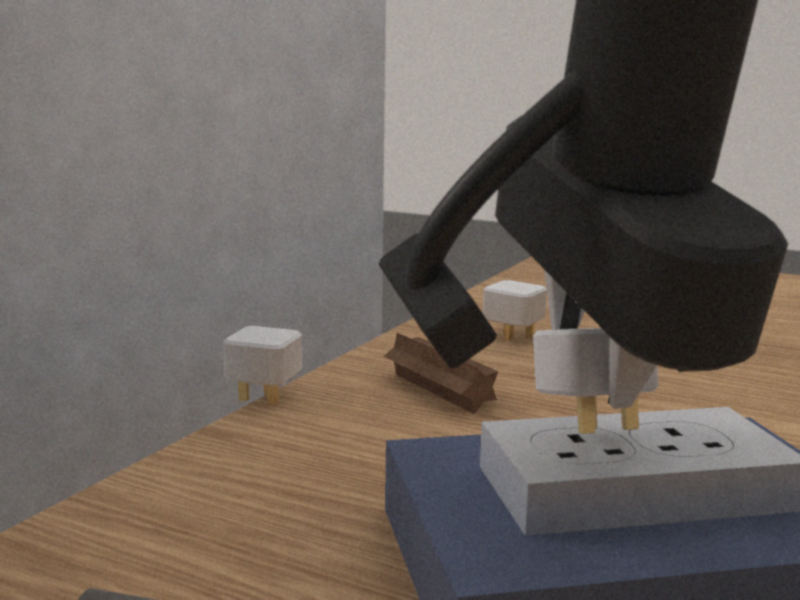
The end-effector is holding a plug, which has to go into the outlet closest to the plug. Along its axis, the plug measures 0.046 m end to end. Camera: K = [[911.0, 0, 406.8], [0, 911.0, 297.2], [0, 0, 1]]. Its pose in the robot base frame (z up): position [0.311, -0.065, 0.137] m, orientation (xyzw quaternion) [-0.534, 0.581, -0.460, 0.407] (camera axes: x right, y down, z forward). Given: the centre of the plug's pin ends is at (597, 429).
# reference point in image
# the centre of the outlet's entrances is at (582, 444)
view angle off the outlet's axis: 67°
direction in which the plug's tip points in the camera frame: [0.04, 1.00, -0.04]
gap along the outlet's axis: 7 mm
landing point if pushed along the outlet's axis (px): (596, 443)
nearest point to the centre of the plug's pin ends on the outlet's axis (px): (583, 430)
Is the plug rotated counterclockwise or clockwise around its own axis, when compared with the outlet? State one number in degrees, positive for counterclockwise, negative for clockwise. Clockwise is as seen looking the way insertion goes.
7
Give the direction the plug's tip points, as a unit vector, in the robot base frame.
[-0.28, -0.03, -0.96]
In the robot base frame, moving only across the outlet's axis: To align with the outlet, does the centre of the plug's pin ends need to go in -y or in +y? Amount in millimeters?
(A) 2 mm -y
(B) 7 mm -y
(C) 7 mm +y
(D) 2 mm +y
C
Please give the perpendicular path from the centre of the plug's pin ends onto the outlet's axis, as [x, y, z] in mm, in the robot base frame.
[-0.9, 6.9, 0.0]
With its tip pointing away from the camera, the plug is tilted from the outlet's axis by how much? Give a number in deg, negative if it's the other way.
-15
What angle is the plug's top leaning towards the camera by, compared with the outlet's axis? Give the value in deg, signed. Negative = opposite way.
-15
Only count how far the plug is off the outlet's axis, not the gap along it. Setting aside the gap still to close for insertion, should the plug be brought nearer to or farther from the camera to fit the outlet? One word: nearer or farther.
nearer
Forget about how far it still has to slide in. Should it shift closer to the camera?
Yes
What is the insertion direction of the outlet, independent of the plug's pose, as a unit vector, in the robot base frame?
[0.00, 0.00, -1.00]
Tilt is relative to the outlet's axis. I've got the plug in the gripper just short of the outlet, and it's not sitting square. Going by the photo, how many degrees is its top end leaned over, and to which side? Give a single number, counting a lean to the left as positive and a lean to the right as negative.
7°
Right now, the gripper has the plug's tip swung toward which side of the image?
Right
